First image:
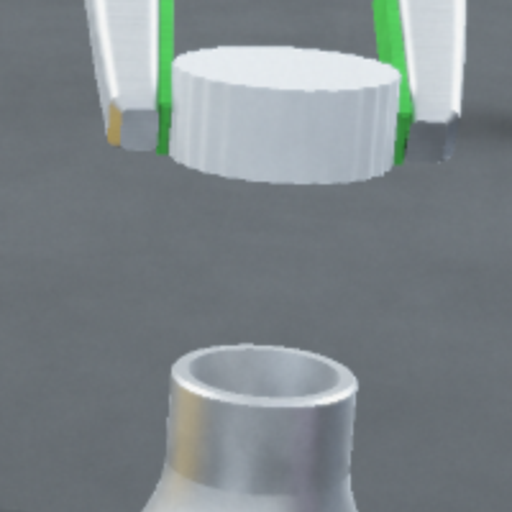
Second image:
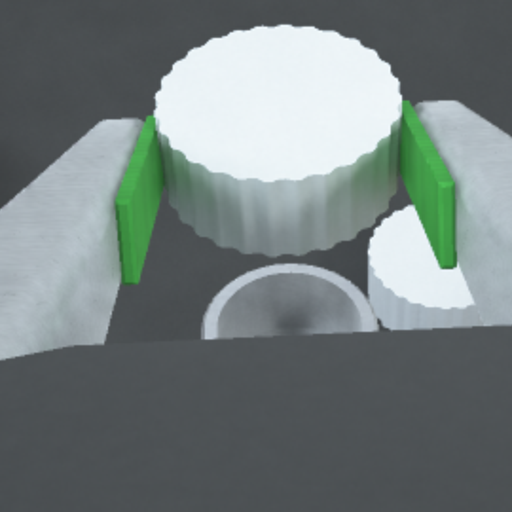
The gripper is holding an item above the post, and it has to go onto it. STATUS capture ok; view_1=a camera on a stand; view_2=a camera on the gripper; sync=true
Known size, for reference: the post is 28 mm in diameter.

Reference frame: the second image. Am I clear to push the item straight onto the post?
Yes. It's lined up and straight, so push it straight on.
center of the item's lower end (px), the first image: x=279, y=157
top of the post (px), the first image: x=264, y=372
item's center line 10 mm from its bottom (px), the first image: x=284, y=90
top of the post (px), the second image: x=289, y=326
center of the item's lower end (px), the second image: x=280, y=171
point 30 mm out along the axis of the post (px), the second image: x=281, y=188
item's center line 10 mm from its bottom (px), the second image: x=278, y=116
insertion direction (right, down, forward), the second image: [0.07, 0.75, 0.65]
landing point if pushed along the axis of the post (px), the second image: x=289, y=326
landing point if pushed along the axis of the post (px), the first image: x=264, y=372
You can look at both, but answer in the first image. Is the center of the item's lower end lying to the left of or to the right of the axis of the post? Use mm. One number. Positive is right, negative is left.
0.0
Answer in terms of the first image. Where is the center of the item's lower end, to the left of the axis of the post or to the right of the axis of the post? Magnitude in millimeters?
0.0 mm
